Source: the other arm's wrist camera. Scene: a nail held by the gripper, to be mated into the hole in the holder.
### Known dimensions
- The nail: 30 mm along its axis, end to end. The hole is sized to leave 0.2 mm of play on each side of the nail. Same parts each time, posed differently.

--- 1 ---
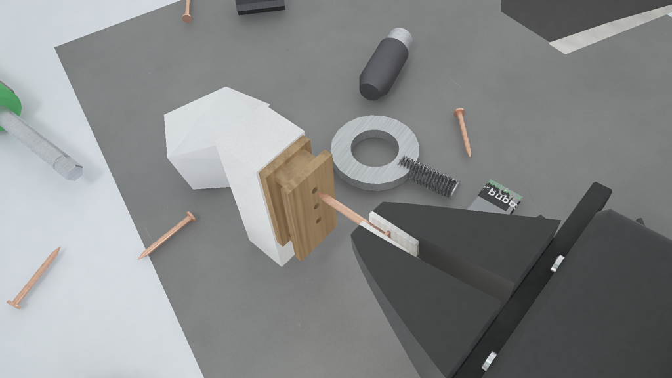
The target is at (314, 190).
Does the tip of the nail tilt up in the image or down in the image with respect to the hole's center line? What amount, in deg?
down, 2°
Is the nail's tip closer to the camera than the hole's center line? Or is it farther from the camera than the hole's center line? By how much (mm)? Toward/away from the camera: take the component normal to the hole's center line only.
closer, 3 mm
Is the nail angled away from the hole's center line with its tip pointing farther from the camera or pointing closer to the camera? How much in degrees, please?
farther, 3°
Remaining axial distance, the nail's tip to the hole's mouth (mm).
3 mm

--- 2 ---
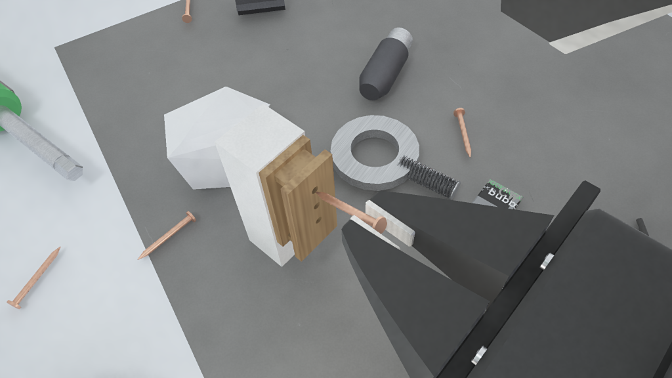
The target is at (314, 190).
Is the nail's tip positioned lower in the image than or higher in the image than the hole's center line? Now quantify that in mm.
0 mm
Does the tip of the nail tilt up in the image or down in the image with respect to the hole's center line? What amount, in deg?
down, 6°
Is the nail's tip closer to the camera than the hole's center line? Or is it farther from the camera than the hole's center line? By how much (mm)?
farther, 1 mm
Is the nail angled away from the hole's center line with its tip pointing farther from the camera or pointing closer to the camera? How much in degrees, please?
farther, 16°
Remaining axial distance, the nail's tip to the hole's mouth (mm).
0 mm

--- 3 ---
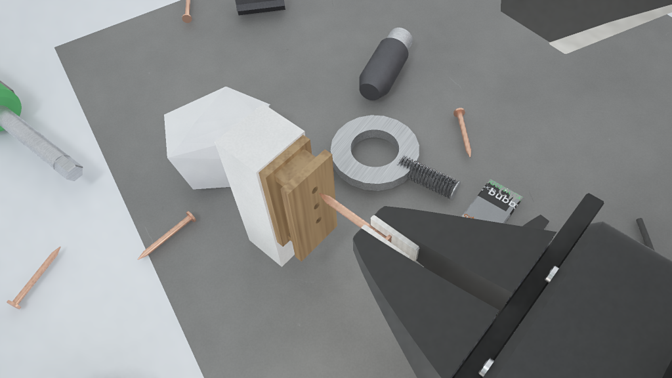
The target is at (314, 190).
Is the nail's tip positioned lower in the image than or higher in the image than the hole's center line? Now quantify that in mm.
0 mm
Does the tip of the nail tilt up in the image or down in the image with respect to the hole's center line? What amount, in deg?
0°
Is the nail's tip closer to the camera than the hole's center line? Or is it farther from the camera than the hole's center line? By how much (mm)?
0 mm
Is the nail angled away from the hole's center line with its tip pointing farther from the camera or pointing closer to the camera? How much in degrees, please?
0°
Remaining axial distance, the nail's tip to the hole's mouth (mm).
2 mm

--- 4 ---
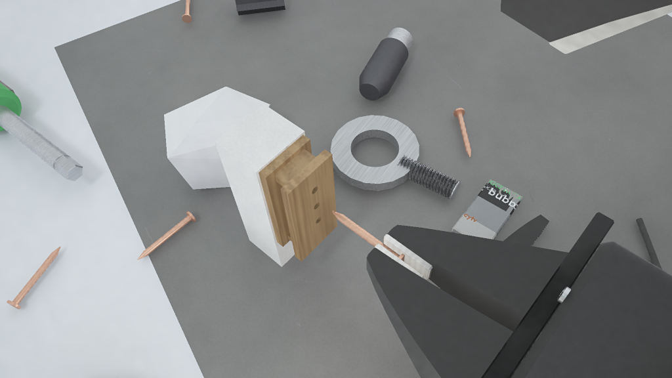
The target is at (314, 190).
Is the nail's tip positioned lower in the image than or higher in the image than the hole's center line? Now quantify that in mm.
lower, 2 mm
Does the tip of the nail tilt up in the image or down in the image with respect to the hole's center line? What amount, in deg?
0°
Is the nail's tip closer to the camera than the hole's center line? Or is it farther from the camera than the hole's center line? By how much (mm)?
farther, 5 mm
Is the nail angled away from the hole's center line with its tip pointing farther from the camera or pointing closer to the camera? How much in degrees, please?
0°
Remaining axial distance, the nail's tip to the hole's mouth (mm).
8 mm

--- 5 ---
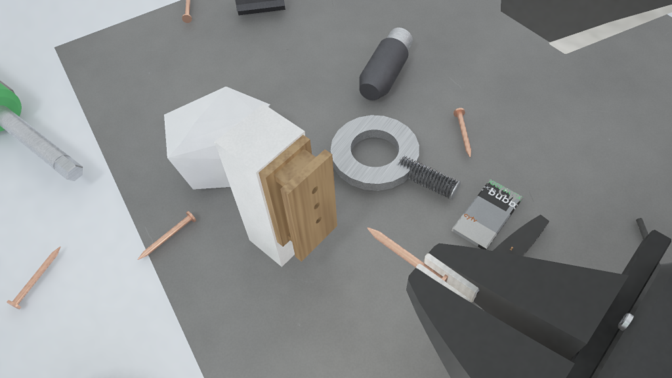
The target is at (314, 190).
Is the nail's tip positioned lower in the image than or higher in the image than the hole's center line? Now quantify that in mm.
0 mm
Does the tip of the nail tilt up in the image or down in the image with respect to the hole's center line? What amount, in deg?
0°
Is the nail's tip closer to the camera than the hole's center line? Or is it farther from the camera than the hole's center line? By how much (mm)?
0 mm
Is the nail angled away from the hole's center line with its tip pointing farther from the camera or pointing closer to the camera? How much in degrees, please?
0°
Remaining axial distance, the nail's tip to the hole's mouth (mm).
23 mm
